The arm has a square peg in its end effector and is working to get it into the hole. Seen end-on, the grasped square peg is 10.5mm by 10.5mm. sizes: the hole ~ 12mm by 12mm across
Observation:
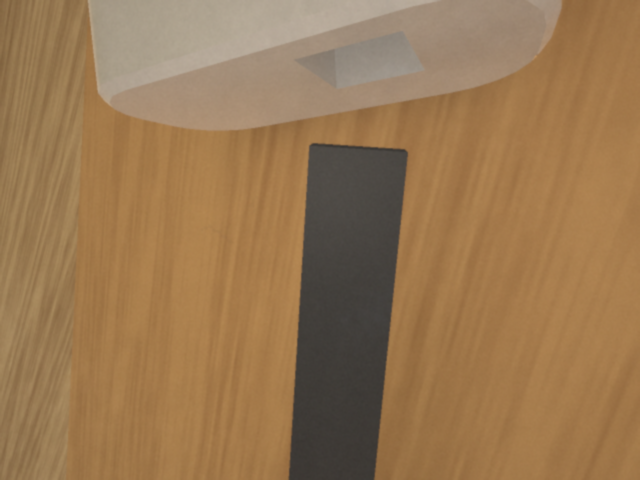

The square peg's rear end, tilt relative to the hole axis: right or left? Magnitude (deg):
7.4 degrees left

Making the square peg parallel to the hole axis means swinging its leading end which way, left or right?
left

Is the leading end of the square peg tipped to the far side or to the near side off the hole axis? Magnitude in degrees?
2.7 degrees to the near side

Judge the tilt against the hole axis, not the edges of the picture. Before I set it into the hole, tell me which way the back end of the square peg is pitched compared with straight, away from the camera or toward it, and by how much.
Away from the camera by 2.7°

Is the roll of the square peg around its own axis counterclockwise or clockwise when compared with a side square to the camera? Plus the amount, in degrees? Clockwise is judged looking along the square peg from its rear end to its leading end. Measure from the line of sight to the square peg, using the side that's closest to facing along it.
3.5 degrees clockwise

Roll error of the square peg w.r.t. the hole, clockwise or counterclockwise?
clockwise

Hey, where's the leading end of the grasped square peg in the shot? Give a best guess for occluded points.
x=355, y=150

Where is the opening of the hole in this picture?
x=363, y=65

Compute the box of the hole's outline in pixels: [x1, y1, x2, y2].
[293, 30, 424, 88]

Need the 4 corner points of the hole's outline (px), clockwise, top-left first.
x=293, y=59, x=402, y=30, x=424, y=70, x=336, y=88

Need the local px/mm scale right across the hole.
8.6

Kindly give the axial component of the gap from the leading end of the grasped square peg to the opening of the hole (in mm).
9.7

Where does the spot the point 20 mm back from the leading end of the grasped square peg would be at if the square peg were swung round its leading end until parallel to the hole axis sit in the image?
x=362, y=312

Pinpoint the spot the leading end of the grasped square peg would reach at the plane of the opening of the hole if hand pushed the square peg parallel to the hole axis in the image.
x=351, y=66
